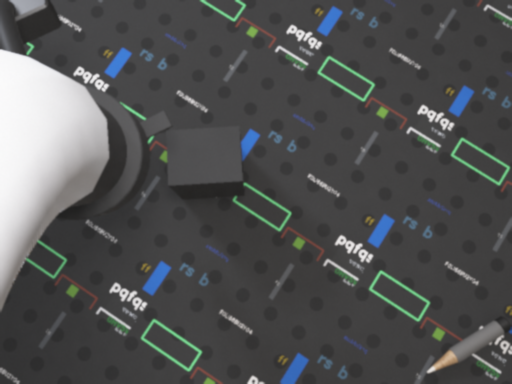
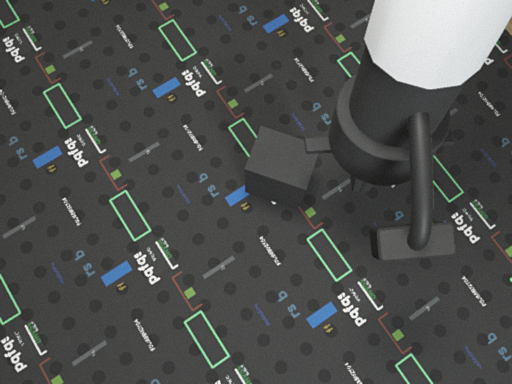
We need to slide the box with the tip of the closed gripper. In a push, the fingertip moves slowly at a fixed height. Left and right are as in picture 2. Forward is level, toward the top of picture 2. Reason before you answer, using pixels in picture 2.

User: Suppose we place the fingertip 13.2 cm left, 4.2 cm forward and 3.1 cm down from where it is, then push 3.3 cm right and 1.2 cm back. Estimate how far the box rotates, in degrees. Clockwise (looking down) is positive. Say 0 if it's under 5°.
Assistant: Center of mass: (280, 170)
Path: (227, 153) to (258, 163)
Looking along the push, its line passes 0.4 cm right of the center of mass.
That leaves almost no lever to turn it.
Answer: 0
